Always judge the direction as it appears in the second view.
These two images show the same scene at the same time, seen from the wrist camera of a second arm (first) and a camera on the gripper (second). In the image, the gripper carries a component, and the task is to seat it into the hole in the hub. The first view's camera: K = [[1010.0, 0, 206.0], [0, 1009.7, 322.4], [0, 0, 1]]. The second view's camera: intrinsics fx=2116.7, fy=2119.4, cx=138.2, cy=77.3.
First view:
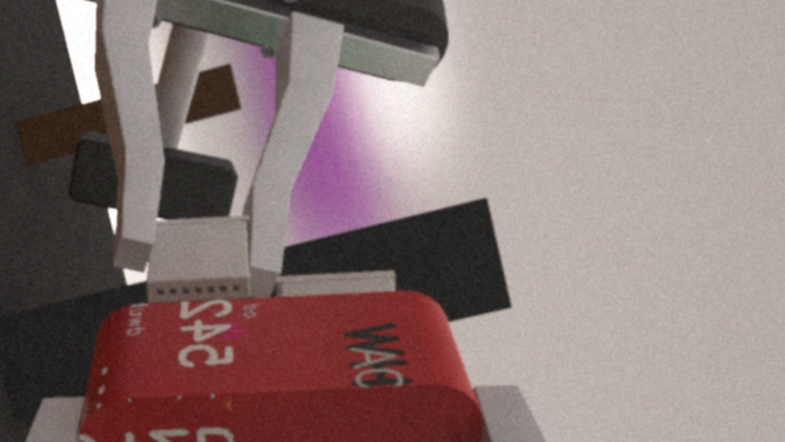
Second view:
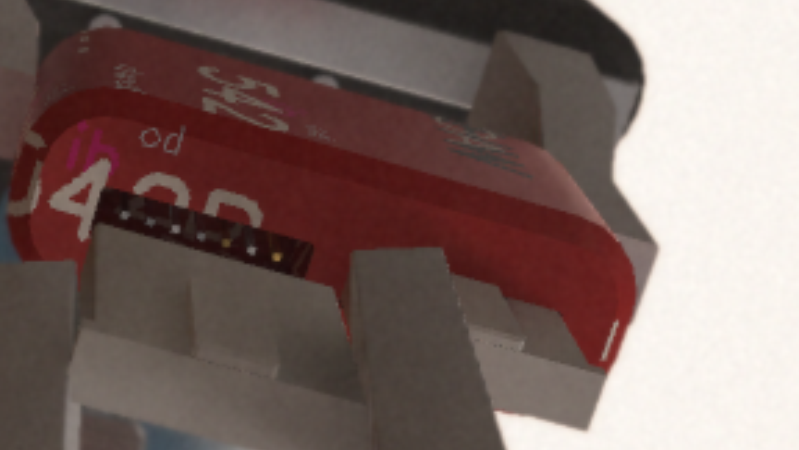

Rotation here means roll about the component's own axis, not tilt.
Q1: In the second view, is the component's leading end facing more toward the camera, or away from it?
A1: away
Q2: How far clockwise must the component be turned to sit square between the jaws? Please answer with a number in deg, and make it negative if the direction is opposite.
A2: -18.7
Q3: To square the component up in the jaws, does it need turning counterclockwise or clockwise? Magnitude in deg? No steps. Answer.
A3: 18.7° counterclockwise
